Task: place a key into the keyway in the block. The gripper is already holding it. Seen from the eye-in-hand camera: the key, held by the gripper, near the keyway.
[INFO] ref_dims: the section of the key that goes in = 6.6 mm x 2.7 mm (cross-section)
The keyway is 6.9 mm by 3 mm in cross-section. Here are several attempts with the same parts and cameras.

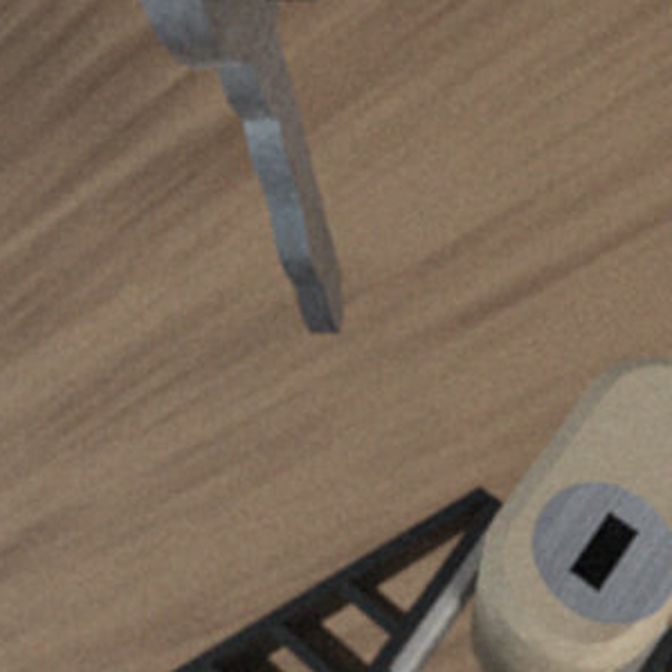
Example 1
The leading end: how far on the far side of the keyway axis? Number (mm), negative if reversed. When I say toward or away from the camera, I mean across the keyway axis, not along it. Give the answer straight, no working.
11.2

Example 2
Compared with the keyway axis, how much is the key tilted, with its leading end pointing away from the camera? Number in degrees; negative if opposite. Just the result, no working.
-19.1

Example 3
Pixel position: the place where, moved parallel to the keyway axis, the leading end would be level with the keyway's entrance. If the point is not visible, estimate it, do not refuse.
(343,395)

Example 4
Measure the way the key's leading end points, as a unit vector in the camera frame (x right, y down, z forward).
[0.28, 0.76, 0.58]

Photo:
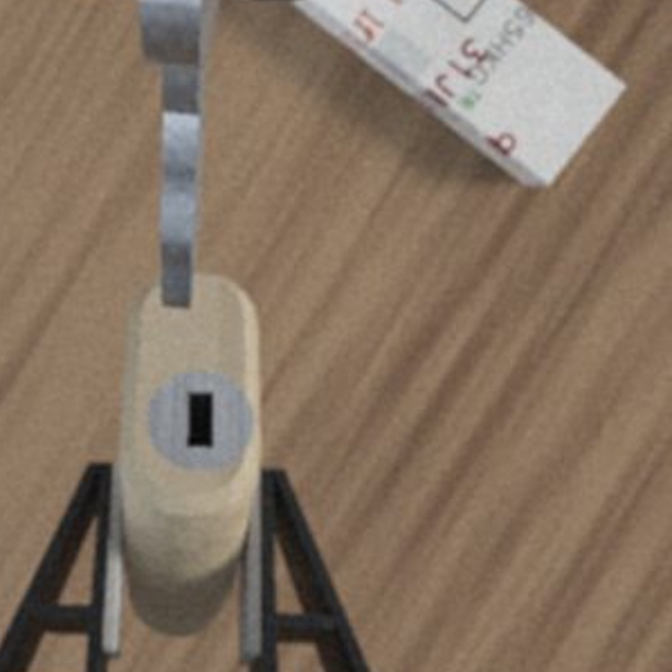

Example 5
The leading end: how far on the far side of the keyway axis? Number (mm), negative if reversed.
-1.3

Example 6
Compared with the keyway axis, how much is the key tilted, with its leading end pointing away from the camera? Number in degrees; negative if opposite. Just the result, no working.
-7.4

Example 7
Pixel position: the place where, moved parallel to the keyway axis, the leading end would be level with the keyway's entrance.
(172,427)

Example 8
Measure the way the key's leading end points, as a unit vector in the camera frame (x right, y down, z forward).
[-0.02, 0.72, 0.69]

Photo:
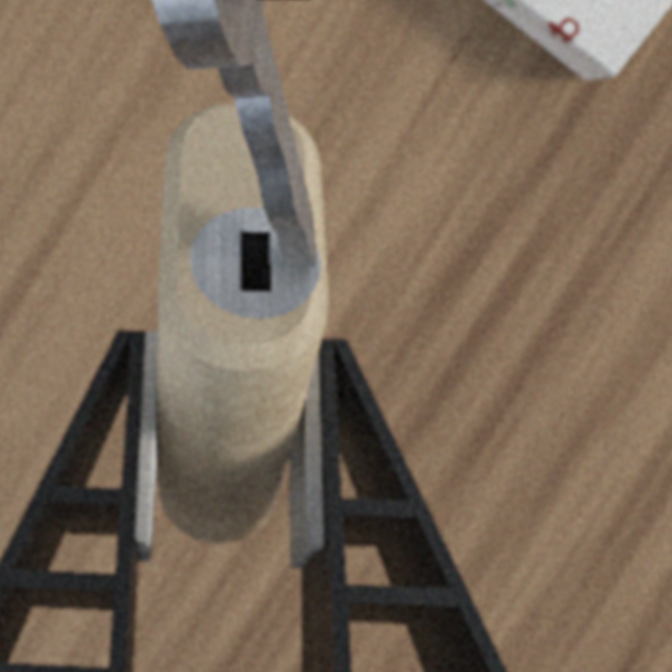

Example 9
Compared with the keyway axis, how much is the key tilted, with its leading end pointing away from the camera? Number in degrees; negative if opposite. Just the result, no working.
0.0

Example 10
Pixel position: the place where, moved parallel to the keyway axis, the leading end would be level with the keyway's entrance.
(301,262)

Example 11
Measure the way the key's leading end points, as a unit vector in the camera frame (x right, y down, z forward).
[0.26, 0.63, 0.73]

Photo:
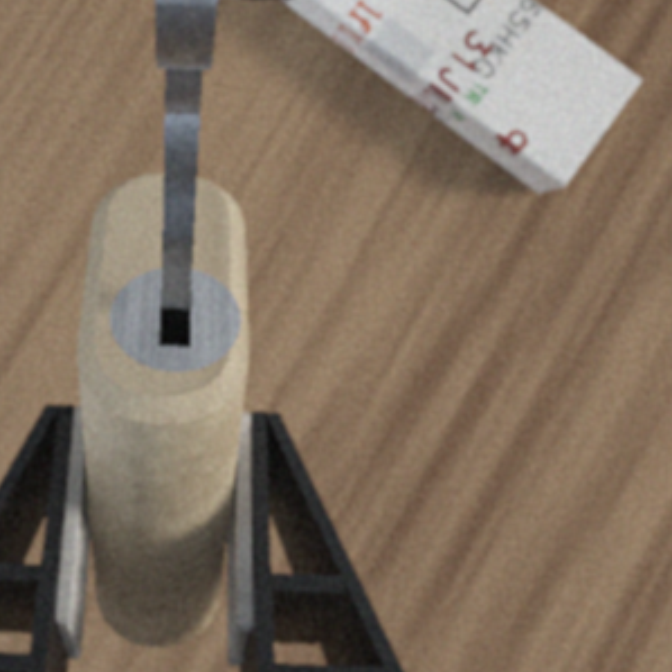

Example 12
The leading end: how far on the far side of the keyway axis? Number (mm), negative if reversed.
0.0

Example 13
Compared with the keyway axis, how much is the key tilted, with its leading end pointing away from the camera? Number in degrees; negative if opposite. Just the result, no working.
0.0

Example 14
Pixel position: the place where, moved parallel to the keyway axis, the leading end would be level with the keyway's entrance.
(175,317)

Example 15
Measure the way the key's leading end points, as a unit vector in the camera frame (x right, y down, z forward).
[-0.02, 0.72, 0.69]
